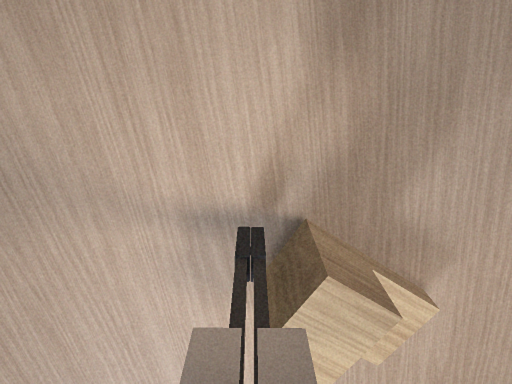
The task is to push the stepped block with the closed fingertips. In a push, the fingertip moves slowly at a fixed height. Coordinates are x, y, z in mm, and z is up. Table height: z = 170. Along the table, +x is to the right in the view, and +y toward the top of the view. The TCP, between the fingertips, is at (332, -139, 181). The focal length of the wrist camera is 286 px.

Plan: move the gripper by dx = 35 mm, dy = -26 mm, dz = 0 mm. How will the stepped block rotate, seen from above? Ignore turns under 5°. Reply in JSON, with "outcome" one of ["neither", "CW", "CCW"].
{"outcome": "neither"}

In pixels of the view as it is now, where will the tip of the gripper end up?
(312, 277)

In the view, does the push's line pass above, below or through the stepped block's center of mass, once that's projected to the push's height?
Through it
